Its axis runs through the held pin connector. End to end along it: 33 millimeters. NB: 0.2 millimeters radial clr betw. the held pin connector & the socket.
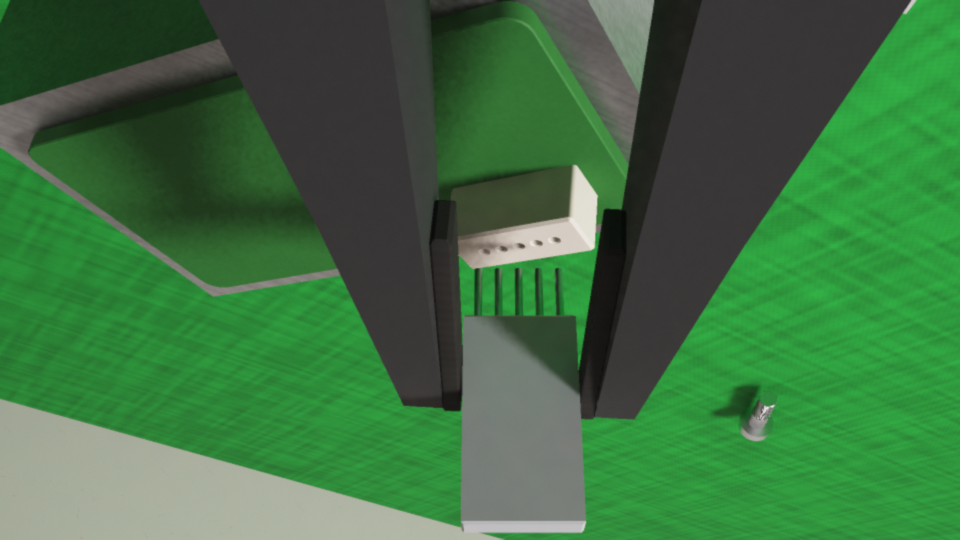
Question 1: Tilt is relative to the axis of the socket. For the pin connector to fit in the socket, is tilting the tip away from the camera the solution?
No
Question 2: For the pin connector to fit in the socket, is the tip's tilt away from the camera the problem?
Yes
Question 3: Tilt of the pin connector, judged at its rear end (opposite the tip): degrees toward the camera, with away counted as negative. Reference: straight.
2°
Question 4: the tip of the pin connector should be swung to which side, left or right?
right
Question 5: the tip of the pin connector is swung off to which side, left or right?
left
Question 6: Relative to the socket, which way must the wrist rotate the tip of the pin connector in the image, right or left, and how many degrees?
Right, 6 degrees
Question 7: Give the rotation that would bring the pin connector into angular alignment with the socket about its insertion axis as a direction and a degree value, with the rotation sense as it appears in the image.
anticlockwise 26 deg
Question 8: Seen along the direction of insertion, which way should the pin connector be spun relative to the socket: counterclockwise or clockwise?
It should be spun counterclockwise.
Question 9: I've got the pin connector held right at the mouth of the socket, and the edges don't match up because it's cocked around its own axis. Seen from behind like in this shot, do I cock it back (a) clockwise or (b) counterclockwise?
b
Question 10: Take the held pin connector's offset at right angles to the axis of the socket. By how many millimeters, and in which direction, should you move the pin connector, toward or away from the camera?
1.9 mm away from the camera
